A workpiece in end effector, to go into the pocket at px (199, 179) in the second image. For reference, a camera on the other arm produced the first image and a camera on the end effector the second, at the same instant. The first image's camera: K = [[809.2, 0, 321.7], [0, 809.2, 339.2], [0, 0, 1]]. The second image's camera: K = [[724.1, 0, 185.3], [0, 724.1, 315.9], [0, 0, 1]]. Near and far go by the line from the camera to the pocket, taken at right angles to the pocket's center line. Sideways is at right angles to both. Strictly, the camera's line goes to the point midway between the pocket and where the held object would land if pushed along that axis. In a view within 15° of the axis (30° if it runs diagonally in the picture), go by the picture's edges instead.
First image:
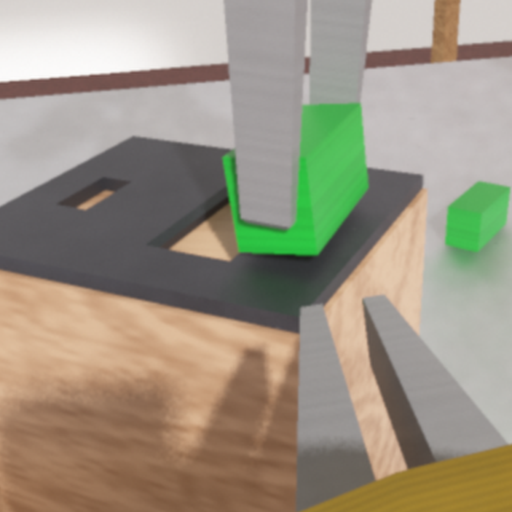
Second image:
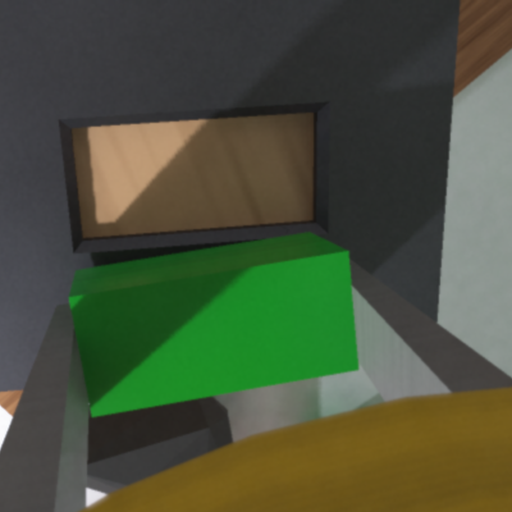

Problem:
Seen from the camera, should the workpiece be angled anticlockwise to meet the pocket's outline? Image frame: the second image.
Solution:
No
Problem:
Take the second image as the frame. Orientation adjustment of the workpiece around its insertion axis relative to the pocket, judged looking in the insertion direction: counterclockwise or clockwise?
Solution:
clockwise
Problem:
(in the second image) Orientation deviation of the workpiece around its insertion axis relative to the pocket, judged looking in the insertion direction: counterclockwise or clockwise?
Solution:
counterclockwise
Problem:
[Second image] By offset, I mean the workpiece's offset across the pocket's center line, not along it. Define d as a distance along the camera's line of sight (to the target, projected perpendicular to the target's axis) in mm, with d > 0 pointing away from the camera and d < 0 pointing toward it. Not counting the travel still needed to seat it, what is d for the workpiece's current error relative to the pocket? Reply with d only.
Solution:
22.0
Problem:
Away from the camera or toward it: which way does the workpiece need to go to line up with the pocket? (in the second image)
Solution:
toward
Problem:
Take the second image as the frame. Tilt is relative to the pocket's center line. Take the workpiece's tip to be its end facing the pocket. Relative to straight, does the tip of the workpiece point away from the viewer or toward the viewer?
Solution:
away
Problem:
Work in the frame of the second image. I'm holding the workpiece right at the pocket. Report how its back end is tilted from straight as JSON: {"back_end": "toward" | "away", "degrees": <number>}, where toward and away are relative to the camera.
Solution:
{"back_end": "toward", "degrees": 5.4}
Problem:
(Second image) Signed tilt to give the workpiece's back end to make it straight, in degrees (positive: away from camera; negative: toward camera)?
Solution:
+5.4°
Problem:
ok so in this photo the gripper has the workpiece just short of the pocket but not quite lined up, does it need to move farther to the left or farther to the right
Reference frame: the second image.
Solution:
farther to the right
